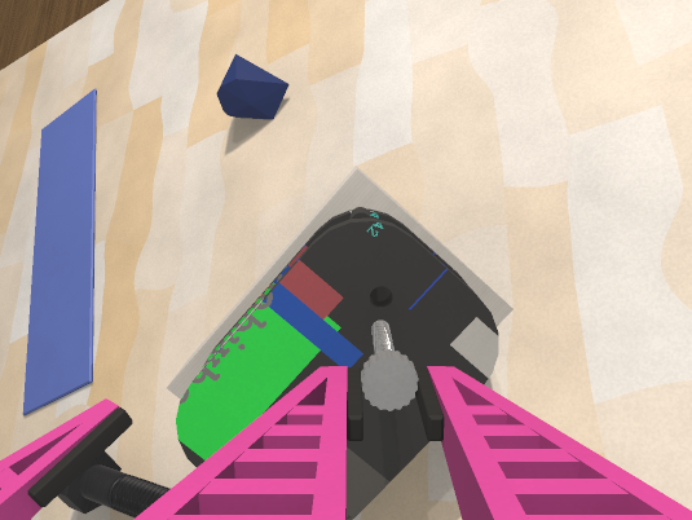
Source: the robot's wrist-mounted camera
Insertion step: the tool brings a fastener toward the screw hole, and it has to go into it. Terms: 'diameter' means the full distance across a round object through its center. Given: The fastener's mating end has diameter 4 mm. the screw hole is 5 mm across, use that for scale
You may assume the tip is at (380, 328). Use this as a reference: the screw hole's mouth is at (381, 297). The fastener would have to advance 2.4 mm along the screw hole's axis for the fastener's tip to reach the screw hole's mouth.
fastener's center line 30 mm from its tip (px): (388, 377)
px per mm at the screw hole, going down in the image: 4.5
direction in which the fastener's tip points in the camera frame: [0.00, -0.21, 0.98]
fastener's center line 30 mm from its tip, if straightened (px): (388, 376)
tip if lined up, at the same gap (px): (381, 300)
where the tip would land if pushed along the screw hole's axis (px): (380, 325)

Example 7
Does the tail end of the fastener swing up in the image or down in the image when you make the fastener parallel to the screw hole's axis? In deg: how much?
0°

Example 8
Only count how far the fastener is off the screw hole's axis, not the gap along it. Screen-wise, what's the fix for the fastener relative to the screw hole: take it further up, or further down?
Take it further up on the screen.
